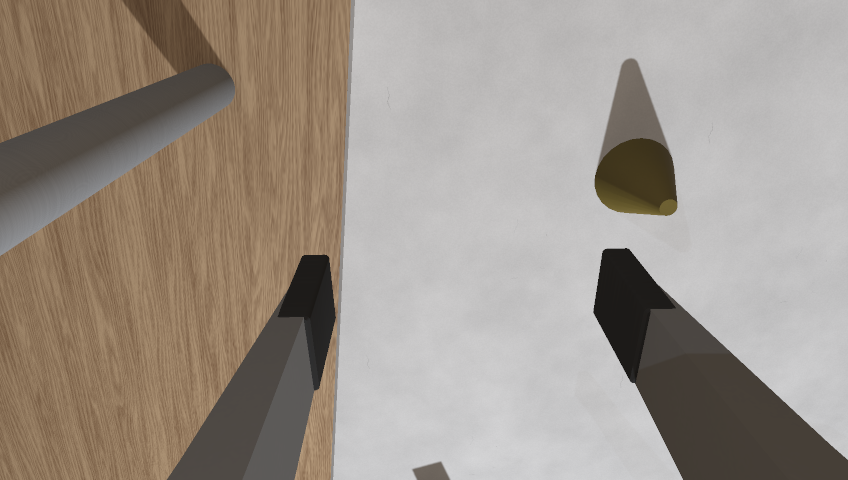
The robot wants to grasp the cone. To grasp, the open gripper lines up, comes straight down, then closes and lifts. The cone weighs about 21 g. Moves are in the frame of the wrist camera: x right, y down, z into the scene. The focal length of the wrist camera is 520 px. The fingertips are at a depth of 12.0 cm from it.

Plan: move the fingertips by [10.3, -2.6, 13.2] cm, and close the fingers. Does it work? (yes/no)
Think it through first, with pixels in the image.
Open fingertips: [593, 209] and [718, 206]
Their height above the table: 3.0 cm
Way in: clear.
The fingers overlap it by 1.3 cm from their tips.
Width at the pads: 1.7 cm
Once gripped, the pads press on it about 20° from head-on.
Weight: about 21 g
Center of mass: [643, 185], 0.3 cm horizontally from the middle of where it's gripped
The pads can hold that.
Answer: yes

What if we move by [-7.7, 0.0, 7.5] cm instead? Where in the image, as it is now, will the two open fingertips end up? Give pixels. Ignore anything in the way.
[164, 269] and [326, 265]

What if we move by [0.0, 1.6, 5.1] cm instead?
[361, 323] and [546, 319]

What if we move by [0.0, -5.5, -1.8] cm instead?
[316, 17] and [627, 11]

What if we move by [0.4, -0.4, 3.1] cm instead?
[366, 263] and [575, 258]
